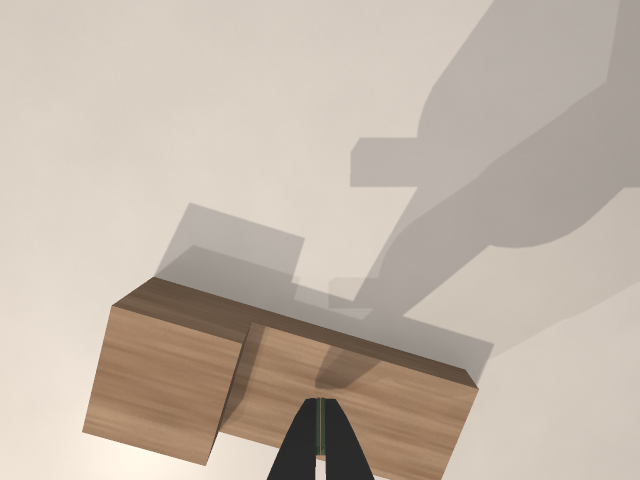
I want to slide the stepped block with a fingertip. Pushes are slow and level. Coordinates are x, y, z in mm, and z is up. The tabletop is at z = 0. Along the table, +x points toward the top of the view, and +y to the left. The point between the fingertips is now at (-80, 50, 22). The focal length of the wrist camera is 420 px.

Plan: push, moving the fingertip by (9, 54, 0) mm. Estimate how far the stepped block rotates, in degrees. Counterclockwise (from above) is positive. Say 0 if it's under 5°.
0

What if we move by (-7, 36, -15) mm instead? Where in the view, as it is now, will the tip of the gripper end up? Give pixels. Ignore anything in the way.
(238, 396)
